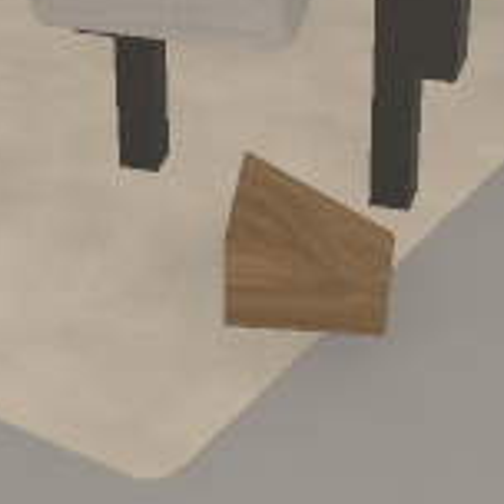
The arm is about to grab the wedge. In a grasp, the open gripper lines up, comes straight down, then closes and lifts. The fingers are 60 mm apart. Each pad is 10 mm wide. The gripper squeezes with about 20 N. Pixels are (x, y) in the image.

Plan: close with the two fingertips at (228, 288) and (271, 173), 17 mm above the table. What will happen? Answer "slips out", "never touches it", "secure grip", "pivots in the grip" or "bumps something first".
secure grip
